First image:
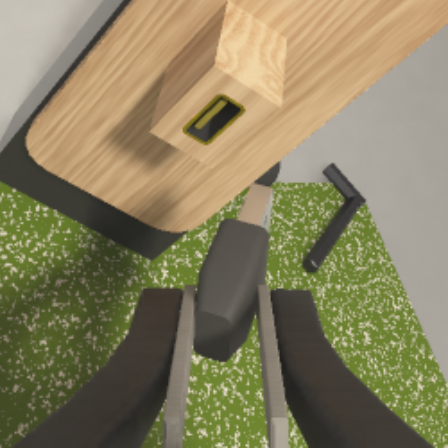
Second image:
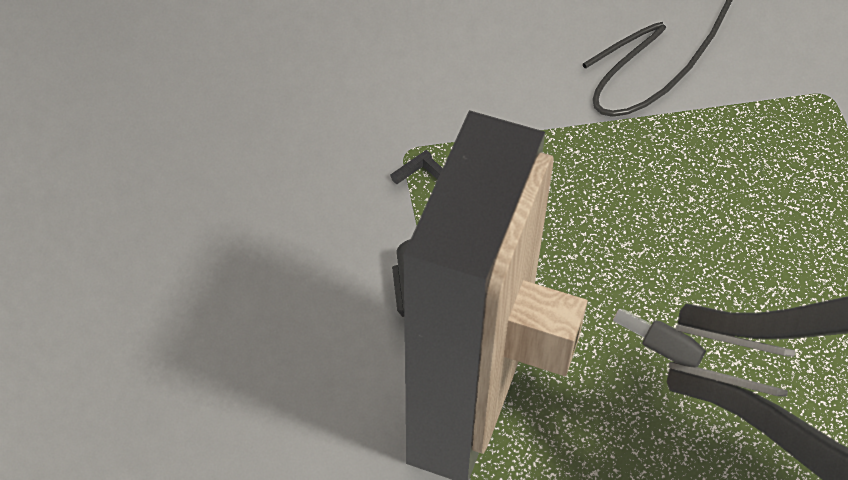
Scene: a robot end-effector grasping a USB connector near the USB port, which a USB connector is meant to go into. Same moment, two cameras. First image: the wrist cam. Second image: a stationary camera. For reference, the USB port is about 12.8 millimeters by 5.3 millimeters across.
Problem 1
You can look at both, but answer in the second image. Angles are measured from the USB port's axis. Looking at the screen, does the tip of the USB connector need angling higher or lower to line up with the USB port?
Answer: Lower

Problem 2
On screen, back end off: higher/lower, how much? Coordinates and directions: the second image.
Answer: Lower, 11.1°

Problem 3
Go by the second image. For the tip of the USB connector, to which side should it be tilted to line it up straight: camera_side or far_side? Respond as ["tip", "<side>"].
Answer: ["tip", "camera_side"]

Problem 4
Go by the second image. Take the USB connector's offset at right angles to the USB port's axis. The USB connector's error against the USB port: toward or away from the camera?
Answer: Away

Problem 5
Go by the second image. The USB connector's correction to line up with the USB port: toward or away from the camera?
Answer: Toward

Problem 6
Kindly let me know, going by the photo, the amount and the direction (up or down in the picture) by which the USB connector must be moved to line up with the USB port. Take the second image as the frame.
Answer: Down, 11.5 mm
